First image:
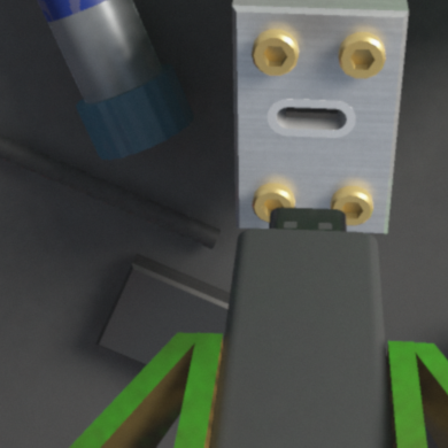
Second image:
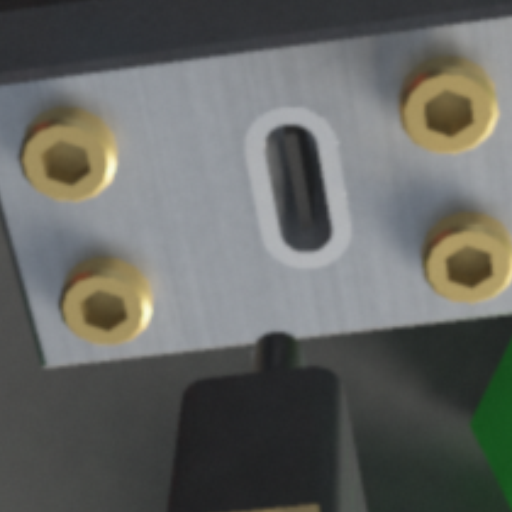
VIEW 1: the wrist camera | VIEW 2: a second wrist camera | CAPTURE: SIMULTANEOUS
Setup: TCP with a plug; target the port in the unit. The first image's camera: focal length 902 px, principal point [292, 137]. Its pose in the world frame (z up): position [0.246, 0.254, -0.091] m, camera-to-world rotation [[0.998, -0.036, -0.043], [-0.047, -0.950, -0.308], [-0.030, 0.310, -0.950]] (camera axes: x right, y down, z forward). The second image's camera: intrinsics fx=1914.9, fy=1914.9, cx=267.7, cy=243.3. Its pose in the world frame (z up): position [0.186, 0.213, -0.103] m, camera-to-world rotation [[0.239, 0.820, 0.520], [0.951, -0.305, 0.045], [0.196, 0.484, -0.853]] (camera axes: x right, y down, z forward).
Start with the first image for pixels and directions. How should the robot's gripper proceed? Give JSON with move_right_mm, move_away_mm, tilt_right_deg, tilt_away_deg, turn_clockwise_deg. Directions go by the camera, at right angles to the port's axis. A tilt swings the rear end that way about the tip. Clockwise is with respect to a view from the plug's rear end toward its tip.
{"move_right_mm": 0.0, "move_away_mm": 0.0, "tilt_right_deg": 0, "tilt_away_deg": 0, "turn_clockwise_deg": 0}
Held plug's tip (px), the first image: [308, 216]
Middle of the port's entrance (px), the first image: [311, 118]
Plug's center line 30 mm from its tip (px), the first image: [301, 441]
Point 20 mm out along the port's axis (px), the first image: [308, 211]
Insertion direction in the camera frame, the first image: [0.04, -0.53, 0.85]
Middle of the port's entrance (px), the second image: [298, 189]
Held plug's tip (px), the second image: [287, 395]
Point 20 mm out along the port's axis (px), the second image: [288, 386]
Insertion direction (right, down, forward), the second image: [0.04, -0.53, 0.85]
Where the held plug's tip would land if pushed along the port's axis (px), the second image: [298, 189]
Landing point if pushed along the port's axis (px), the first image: [311, 118]
